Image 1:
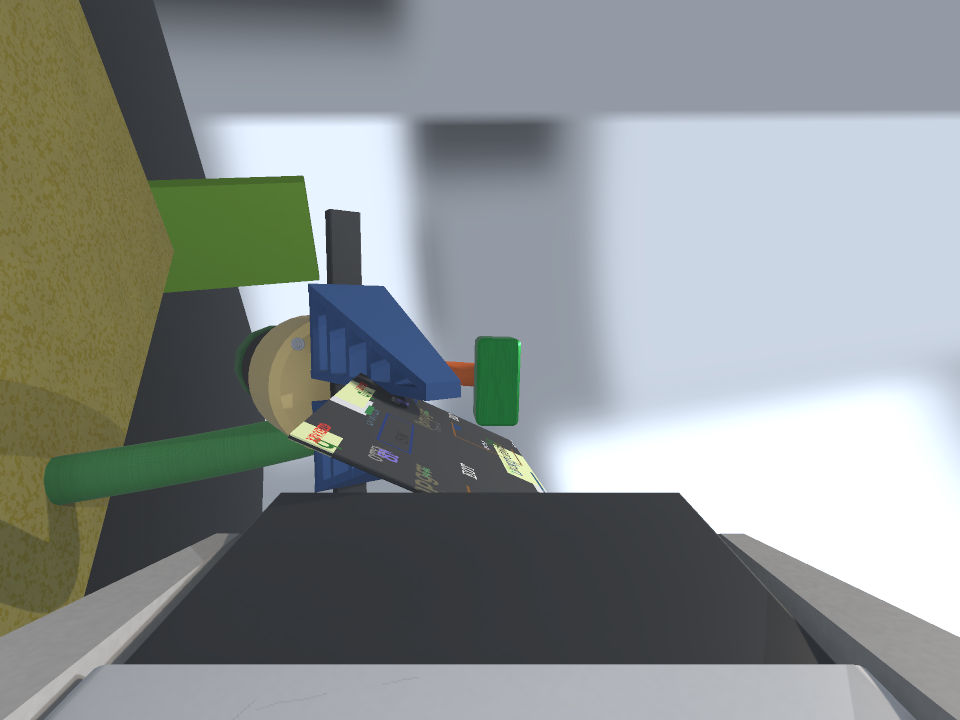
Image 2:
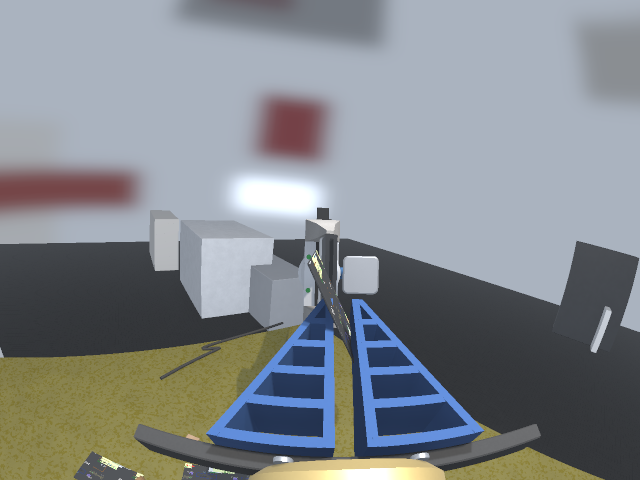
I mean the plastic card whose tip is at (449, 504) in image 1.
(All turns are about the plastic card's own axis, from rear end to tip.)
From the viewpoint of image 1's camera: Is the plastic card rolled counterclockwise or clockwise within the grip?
clockwise
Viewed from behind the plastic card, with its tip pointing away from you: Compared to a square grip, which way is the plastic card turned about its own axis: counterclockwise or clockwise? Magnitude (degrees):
counterclockwise, 26°
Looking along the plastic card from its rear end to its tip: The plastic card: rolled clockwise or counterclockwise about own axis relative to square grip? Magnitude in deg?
counterclockwise, 26°
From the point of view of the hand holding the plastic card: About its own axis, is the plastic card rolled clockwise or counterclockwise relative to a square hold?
counterclockwise
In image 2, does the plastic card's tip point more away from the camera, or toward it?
away
